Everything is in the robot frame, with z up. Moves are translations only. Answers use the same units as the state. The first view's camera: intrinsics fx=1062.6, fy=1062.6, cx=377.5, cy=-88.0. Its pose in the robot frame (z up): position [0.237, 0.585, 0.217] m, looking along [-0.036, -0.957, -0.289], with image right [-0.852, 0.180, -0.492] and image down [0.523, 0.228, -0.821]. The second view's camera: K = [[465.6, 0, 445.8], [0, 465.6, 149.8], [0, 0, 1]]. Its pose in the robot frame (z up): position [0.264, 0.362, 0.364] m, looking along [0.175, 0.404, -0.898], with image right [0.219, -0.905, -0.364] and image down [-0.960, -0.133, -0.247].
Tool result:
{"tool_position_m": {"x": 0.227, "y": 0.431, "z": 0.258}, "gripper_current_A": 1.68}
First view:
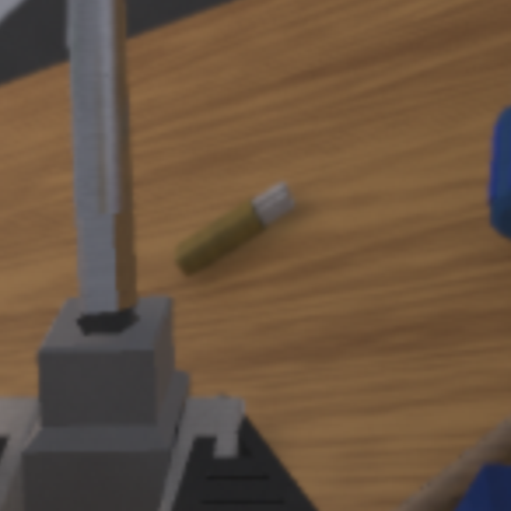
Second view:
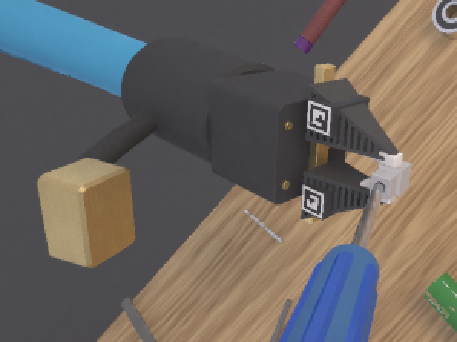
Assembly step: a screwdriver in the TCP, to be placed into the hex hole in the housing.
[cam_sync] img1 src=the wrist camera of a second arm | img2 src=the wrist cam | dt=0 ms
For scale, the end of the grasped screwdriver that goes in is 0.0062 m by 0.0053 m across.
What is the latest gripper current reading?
1.68 A
